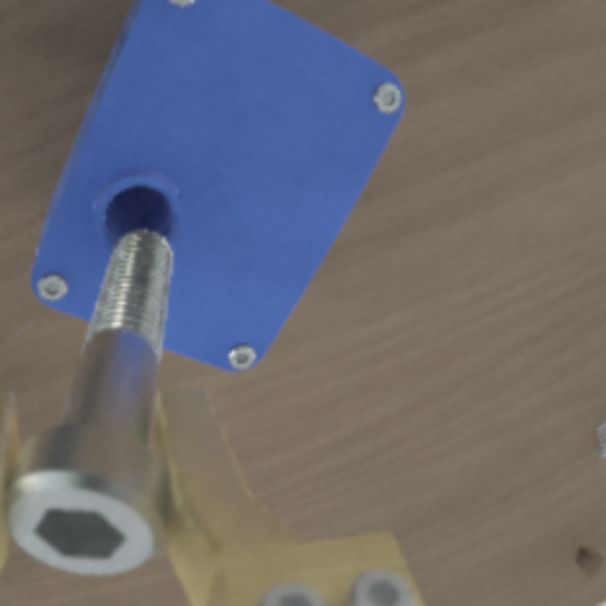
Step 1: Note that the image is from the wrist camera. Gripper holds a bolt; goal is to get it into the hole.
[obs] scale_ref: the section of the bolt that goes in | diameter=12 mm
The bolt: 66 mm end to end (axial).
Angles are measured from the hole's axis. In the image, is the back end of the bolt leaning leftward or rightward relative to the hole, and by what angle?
Leftward, 9°

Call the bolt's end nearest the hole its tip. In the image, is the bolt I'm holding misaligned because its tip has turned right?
Yes

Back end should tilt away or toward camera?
toward

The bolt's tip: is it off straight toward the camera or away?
Toward, by 2°.

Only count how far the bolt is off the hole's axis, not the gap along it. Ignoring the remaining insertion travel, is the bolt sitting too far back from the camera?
Yes.

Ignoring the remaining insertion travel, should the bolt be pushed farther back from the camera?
No.
